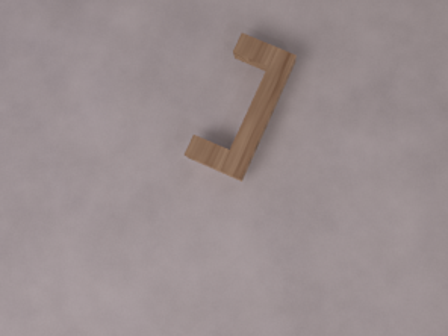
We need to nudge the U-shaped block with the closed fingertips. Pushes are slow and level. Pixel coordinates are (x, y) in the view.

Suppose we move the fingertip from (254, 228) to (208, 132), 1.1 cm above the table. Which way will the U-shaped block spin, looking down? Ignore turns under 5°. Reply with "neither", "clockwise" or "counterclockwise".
clockwise
